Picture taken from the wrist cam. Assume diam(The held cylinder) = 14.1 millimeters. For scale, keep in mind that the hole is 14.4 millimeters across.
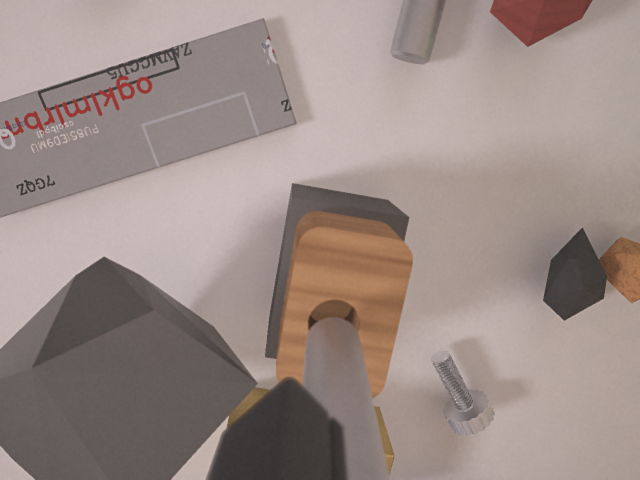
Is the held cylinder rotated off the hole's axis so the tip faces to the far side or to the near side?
far side

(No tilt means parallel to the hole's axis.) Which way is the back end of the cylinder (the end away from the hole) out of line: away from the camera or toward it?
Toward it

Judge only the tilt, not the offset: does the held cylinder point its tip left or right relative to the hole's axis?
right

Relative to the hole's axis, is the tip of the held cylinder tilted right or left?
right

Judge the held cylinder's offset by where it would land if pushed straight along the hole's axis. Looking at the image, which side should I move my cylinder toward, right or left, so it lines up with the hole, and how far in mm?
Right, 1.2 mm

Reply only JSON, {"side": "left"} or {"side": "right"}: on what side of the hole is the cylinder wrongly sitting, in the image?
{"side": "left"}

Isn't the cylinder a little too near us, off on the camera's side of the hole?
No

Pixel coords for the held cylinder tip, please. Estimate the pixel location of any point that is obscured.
(332, 342)

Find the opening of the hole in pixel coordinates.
(333, 324)

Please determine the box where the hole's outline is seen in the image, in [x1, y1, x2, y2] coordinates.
[307, 299, 359, 348]

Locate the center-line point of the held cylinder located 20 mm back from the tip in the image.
(335, 376)

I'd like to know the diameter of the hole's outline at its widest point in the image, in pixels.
52

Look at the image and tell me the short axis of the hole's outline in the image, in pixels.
48

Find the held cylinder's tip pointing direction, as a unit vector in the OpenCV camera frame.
[0.00, -0.18, 0.98]

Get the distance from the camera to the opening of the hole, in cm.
14.1 cm

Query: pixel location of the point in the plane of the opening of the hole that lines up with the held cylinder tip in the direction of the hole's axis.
(330, 328)

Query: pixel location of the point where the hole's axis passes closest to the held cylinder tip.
(336, 338)
